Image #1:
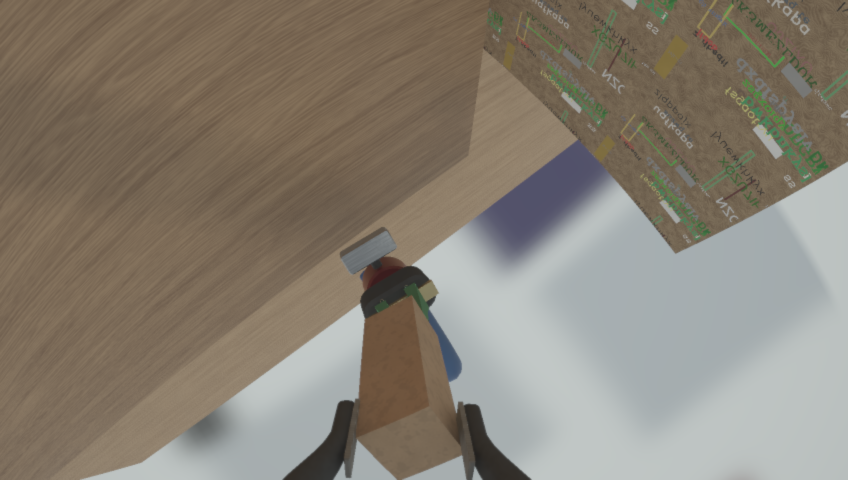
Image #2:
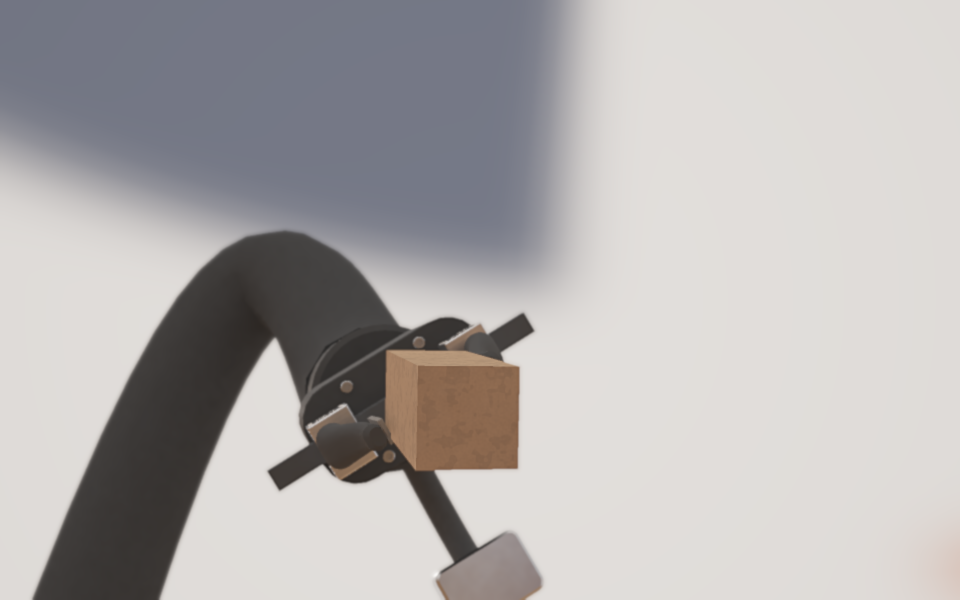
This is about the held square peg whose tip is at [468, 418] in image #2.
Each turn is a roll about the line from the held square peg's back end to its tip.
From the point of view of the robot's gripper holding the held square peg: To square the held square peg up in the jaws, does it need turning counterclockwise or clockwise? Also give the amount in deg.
32° clockwise
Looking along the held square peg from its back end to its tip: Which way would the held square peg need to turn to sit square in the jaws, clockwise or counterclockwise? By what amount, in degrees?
32° clockwise
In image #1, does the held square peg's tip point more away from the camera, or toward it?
Away
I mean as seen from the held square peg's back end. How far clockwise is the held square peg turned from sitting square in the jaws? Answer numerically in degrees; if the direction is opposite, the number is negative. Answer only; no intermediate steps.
-32
